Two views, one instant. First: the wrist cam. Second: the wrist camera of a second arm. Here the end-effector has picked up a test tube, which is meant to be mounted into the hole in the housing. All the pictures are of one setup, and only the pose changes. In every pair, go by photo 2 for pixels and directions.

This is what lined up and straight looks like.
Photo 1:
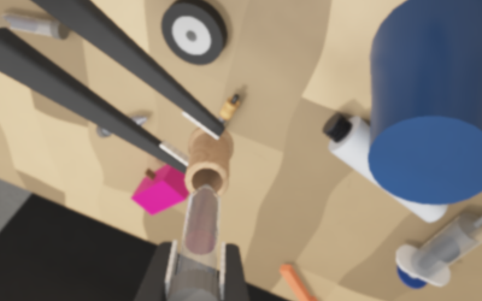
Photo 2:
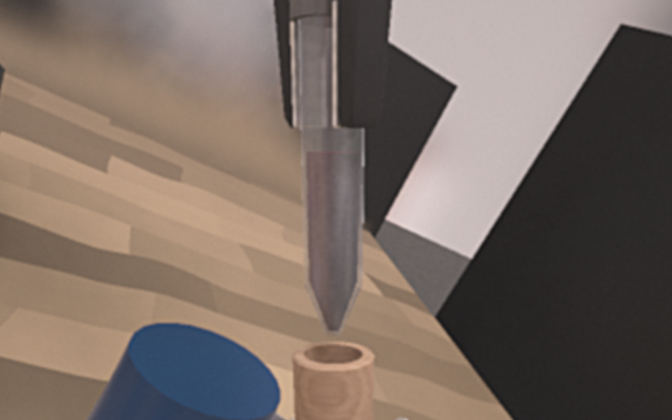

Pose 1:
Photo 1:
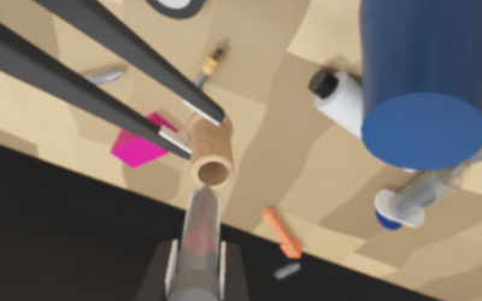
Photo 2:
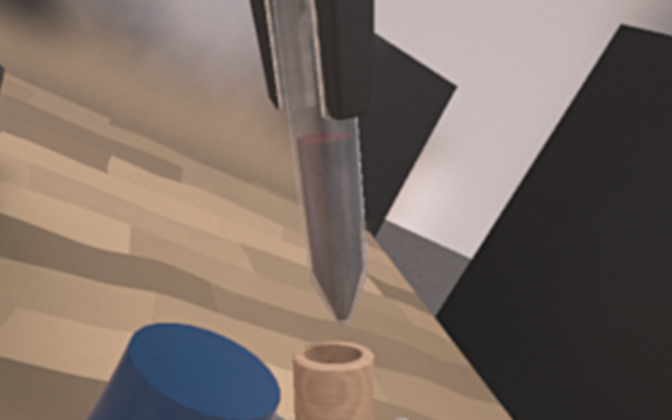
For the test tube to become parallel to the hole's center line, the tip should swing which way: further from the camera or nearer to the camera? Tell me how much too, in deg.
9.4 deg nearer

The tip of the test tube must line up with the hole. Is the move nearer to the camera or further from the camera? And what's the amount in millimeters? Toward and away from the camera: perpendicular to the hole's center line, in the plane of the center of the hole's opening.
1.8 mm further
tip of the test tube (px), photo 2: [343, 322]
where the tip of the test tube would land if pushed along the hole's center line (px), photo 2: [343, 357]

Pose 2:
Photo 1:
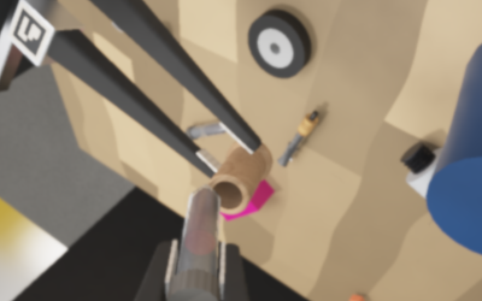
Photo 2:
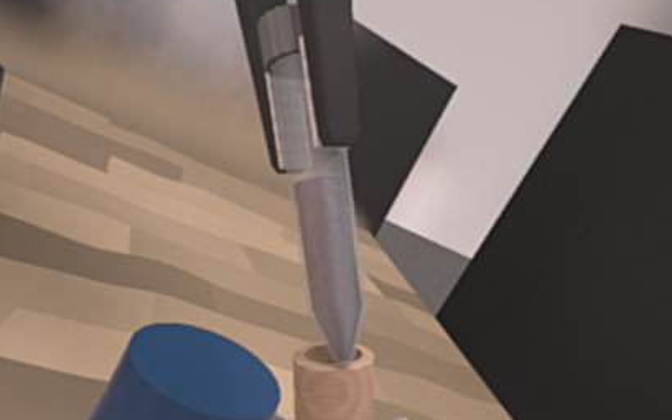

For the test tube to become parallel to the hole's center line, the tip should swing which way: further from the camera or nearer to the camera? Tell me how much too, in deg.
14.7 deg further

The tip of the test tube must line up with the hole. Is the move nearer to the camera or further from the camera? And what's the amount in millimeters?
6.8 mm further
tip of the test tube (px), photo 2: [345, 365]
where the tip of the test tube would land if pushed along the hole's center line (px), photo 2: [345, 367]
